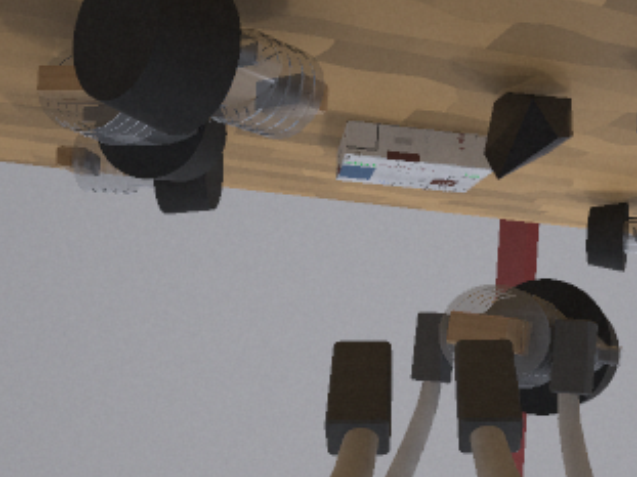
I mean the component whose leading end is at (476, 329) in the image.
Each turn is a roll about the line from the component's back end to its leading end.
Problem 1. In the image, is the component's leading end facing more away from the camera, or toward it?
Toward
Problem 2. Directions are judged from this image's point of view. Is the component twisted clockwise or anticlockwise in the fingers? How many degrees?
4 degrees clockwise
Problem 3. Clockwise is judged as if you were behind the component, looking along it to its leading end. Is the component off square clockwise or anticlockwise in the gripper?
Anticlockwise
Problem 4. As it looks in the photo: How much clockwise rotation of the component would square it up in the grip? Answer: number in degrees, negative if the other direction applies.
-4
